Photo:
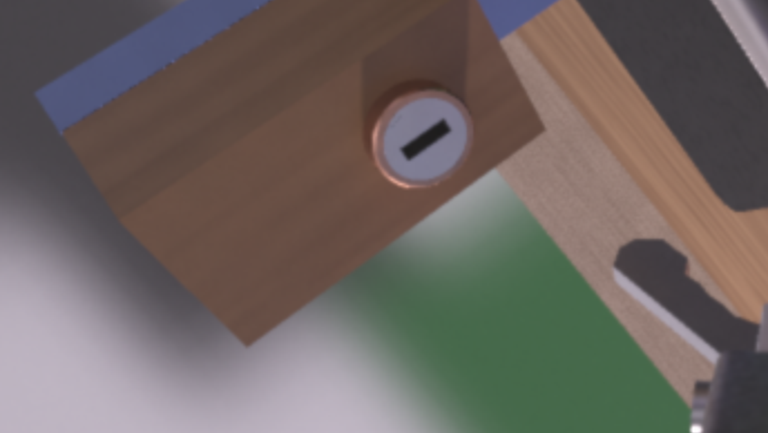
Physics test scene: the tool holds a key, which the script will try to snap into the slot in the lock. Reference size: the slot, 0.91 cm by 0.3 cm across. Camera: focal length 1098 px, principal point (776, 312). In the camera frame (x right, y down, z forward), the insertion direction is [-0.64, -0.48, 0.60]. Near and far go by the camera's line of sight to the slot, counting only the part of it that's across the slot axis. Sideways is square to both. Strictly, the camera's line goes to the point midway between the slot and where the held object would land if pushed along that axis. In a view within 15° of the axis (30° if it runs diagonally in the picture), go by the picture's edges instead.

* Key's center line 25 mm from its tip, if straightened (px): (738, 337)
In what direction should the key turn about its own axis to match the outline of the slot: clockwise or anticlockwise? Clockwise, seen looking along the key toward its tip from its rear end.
Anticlockwise
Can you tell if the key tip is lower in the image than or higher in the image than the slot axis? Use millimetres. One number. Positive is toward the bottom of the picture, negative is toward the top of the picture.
-6.6
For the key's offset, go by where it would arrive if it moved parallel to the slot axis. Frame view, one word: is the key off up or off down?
up
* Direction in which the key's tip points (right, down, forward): [-0.64, -0.48, 0.60]
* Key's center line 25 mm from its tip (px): (738, 337)
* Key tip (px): (628, 250)
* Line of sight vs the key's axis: 44.8°
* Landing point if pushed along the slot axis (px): (453, 111)
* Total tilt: 0.0°
